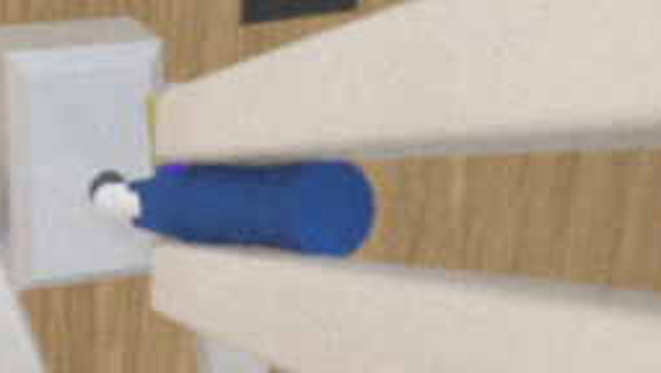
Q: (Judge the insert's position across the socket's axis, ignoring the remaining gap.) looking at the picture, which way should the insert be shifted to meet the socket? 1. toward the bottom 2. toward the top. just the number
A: 2

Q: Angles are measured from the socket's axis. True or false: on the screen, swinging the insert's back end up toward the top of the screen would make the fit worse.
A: True

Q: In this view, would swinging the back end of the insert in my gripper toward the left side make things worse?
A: No

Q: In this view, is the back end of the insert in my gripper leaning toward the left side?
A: No
